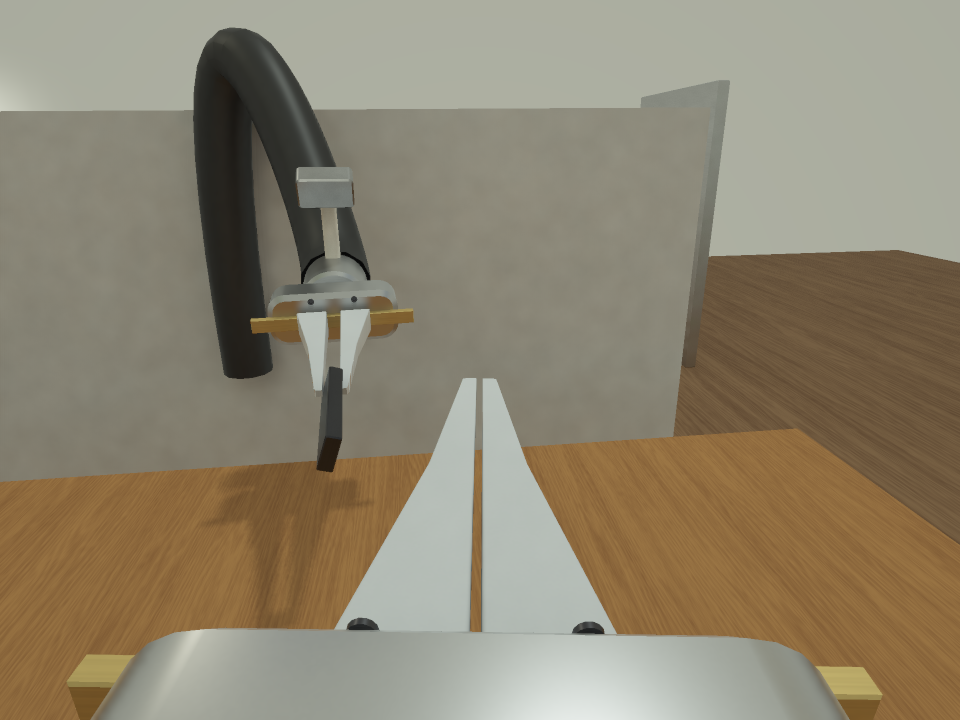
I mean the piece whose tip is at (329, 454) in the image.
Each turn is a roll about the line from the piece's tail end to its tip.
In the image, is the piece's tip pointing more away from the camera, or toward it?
toward

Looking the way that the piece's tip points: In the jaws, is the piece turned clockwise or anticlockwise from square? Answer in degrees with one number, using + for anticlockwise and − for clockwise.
+19

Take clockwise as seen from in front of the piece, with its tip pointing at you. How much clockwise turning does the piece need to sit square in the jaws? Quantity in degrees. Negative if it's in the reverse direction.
-19

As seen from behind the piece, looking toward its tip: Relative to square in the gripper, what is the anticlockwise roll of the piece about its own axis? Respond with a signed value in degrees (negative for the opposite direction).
+19
